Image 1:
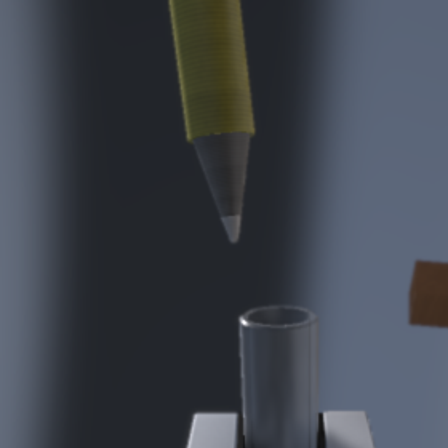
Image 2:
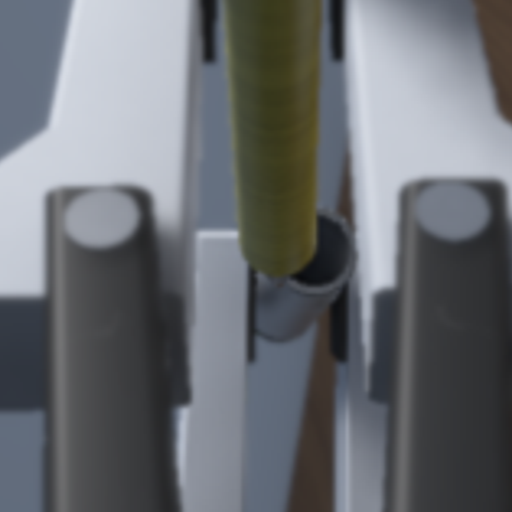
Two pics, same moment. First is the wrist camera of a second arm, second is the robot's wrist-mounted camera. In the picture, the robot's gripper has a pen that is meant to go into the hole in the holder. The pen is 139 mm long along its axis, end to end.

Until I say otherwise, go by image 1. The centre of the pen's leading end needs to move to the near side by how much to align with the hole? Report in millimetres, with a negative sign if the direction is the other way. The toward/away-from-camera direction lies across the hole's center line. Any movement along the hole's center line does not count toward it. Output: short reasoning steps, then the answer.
Image 1: leading end at (234, 242), hole at (279, 316)
Image 2: leading end at (278, 284), hole at (314, 250)
Let g be the gap along the axis, d the offset away from image 1's camera, and s the offset to the right in image 1
s ≈ -6.4 mm
In image 1 it looks 10.5 mm out along the axis: 0.96 g + 0.28 d + 0.01 s = 10.5
In image 2 it looks -6.0 mm out along the axis: 0.21 g + 0.8 d + 0.56 s = -6.0
Solving: g = 12.9 mm, d = -6.4 mm
Answer: -6.4
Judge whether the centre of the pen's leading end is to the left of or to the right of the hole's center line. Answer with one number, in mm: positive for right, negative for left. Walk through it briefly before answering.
Leading end at (234, 242), hole at (279, 316)
Gap along the axis ≈ 12.9 mm
Pushed straight in, it lands at (237, 329)
Its miss has a component of 41.5 px left
Scale that way ≈ 6.52 px/mm
Offset = 41.5 / 6.52 = 6.4 mm
Answer: -6.4
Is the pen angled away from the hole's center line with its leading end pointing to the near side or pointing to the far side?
Near side
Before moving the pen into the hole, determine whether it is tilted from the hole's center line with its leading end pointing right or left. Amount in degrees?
Right, 5°
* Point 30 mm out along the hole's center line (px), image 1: (275, 109)
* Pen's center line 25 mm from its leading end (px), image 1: (211, 53)
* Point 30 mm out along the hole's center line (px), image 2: (342, 204)
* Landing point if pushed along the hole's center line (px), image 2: (269, 299)
